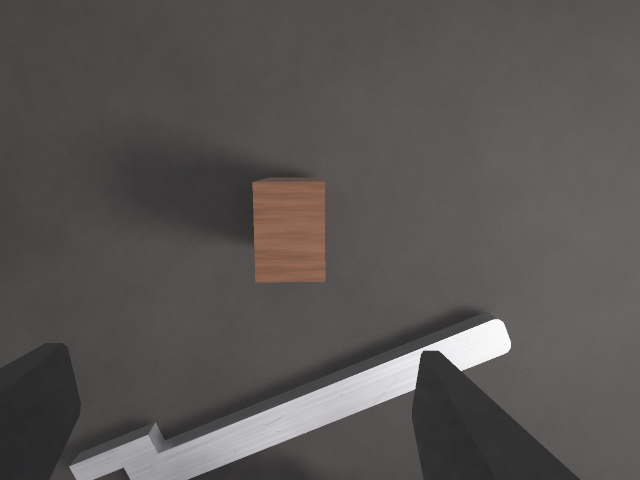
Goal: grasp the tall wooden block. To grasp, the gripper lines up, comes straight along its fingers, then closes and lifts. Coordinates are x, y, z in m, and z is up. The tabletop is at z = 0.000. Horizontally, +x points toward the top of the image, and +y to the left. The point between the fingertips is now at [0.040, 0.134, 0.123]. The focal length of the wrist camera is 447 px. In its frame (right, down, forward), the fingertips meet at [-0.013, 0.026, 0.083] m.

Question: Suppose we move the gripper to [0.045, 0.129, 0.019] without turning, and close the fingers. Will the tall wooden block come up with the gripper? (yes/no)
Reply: yes
